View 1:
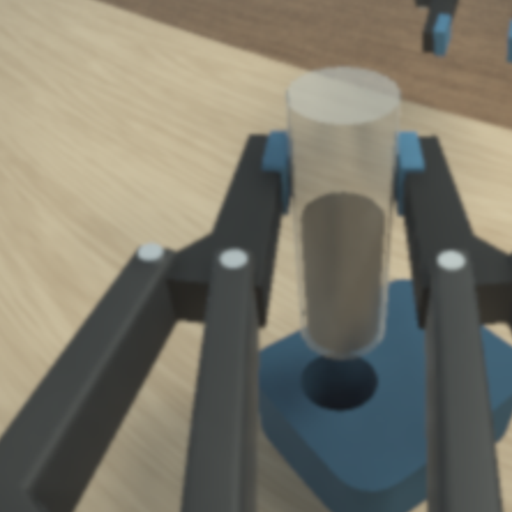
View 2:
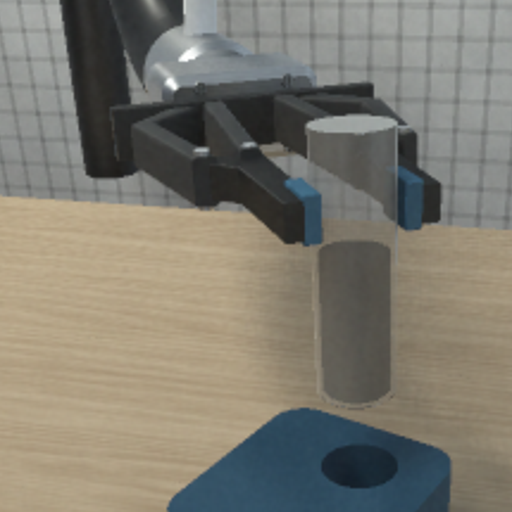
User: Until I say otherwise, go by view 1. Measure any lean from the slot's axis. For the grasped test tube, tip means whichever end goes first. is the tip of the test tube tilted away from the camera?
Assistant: yes
